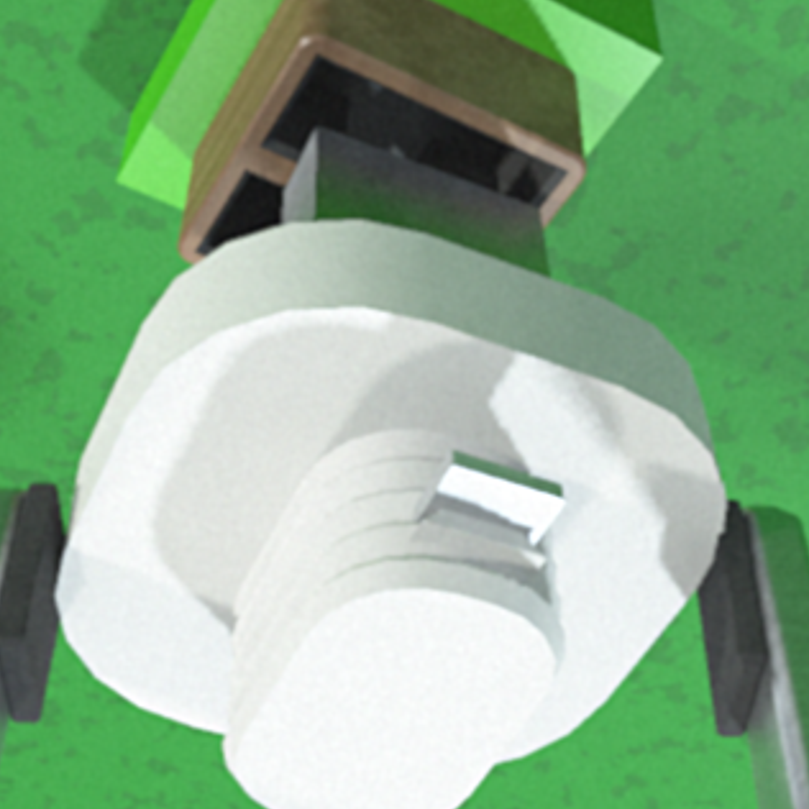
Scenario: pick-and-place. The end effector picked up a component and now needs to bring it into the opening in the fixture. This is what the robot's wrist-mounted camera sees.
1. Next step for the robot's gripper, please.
Swing the component's rear end 2.0° to the left and 4.0° away from the viewer, pivoting on its tip. Roll it 4.3° clockwise, as seen from its rear end. Move the component 2.1 mm toward the viewer. Then push it straight in.
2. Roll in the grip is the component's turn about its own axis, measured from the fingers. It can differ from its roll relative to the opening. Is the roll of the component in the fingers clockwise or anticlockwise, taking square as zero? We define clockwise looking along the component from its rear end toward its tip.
Clockwise
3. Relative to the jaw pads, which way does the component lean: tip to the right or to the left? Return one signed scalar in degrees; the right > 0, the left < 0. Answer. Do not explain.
-2.1
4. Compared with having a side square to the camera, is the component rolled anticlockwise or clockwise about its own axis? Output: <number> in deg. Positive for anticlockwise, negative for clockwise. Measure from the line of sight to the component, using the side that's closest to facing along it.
-25.1
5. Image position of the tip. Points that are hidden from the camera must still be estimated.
(380, 253)
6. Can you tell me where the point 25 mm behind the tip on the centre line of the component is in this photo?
(384, 417)
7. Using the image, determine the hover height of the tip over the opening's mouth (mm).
3.9
